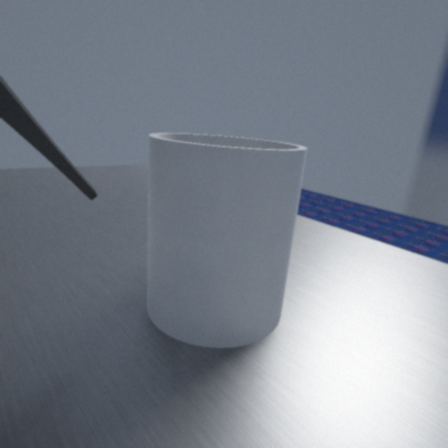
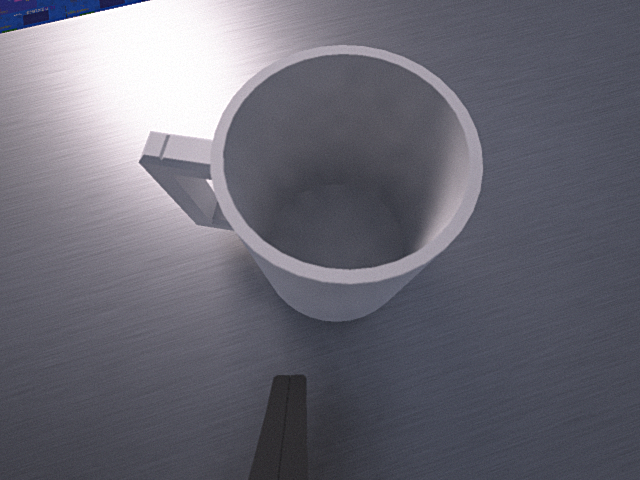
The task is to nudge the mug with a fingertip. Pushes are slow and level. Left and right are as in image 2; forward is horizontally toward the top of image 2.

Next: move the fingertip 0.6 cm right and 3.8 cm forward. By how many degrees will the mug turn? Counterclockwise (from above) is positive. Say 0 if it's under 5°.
0

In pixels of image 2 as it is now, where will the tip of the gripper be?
(311, 257)

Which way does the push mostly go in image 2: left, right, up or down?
up

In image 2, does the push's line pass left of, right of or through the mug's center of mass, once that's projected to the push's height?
Through it

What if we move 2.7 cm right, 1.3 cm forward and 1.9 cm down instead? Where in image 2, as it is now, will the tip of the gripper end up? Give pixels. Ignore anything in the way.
(371, 339)

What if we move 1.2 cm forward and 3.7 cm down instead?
(299, 342)

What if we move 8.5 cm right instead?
(572, 379)

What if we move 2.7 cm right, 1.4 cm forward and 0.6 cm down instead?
(376, 331)

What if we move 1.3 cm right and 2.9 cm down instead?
(331, 375)

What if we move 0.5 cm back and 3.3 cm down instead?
(297, 389)

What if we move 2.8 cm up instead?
(280, 385)
